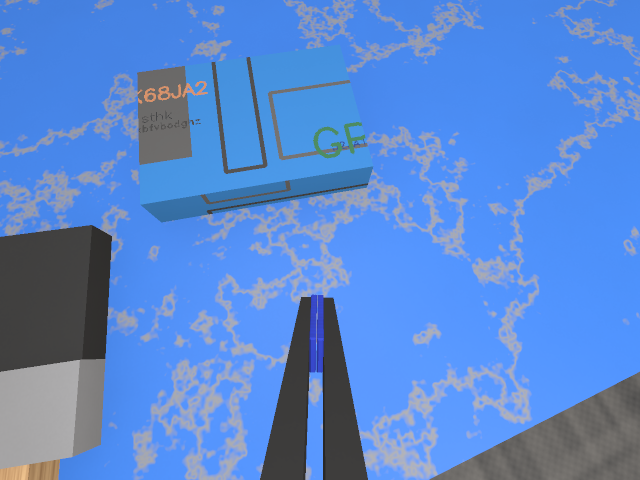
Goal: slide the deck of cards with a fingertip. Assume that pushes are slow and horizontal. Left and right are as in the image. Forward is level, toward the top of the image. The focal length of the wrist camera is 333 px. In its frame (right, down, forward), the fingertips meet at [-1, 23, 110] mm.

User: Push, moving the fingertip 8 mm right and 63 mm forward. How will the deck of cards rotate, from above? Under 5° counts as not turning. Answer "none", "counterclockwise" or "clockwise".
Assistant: counterclockwise
